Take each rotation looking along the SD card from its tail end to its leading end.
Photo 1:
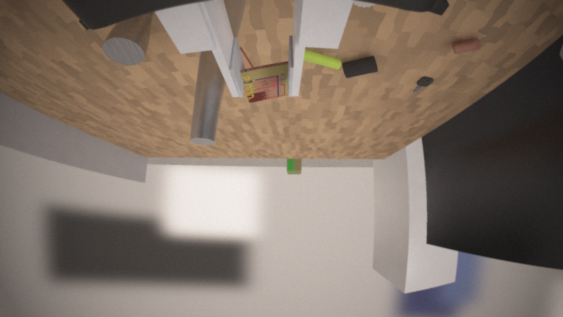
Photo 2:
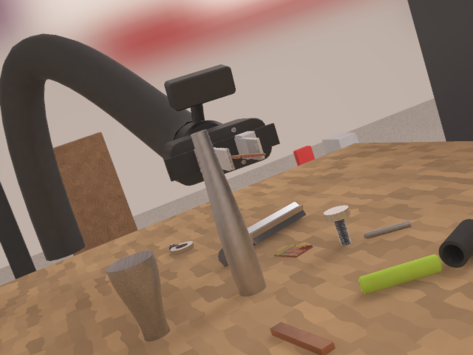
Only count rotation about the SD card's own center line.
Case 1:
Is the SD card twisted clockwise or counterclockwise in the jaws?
Counterclockwise
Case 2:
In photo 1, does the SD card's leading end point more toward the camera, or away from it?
Away
